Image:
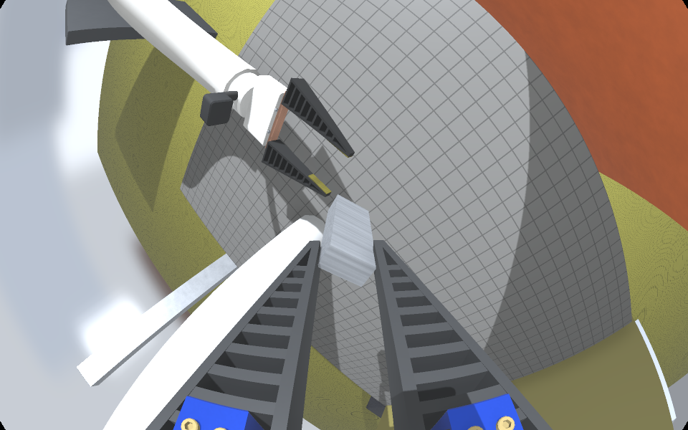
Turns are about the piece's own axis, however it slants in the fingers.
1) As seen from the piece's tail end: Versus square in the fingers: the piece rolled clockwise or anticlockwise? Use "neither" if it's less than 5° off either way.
clockwise
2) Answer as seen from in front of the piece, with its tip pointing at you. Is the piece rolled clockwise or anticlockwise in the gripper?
anticlockwise
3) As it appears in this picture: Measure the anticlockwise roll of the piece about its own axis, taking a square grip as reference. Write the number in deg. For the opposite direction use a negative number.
-30
